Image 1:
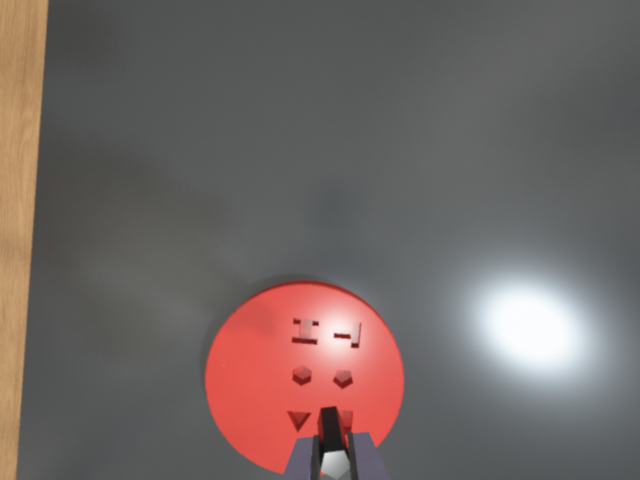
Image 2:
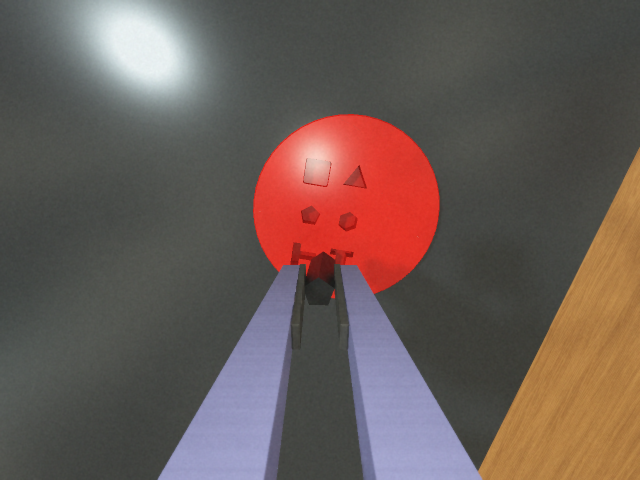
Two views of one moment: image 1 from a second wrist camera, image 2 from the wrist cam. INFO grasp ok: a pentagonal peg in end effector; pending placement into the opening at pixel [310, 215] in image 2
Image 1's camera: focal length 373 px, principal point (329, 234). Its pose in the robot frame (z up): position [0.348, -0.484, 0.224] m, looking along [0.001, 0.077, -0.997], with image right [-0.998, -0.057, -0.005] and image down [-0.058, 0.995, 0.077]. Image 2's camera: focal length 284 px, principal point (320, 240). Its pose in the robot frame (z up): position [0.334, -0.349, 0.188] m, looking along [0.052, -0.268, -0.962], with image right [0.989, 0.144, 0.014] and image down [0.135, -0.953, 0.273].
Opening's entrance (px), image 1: (343, 378)
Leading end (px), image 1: (329, 416)
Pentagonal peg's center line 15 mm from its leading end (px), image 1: (332, 438)
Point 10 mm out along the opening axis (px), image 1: (343, 387)
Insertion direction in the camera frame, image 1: [0.01, -0.08, 1.00]
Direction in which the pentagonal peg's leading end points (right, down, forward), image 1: [-0.08, -0.08, 0.99]
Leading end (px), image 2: (323, 263)
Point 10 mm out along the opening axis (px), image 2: (309, 218)
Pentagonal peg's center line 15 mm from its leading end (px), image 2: (321, 276)
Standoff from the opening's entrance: 56.9 mm
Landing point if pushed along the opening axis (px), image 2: (321, 232)
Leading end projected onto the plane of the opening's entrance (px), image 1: (329, 362)

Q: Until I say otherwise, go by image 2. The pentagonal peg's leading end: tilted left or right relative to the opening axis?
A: Right

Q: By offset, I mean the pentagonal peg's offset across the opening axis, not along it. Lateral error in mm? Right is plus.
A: 6.9 mm

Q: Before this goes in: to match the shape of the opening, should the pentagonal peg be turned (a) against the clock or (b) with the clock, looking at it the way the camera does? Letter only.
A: b

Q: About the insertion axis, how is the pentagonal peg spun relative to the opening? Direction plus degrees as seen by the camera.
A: CCW 10°

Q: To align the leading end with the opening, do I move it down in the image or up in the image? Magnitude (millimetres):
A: 10.7 mm up

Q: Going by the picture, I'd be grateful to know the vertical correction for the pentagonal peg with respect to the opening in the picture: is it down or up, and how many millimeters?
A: Up, 10.7 mm
